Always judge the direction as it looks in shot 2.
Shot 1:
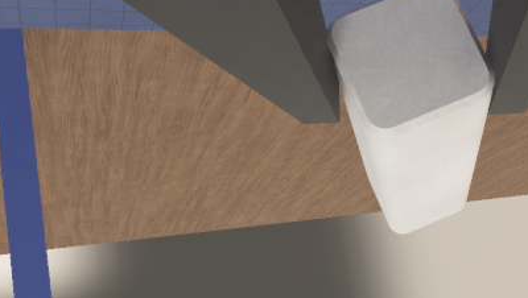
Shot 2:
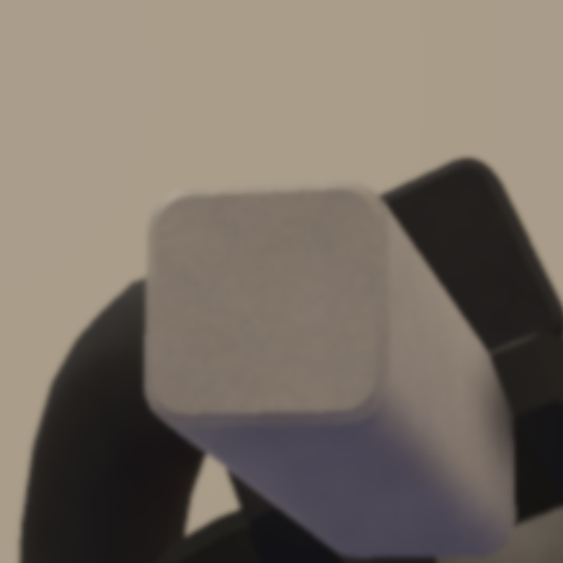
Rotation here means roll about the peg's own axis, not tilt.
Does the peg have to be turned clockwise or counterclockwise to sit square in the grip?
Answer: counterclockwise
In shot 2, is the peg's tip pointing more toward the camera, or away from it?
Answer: toward
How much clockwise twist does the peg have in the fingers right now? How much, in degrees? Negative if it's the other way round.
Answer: +21
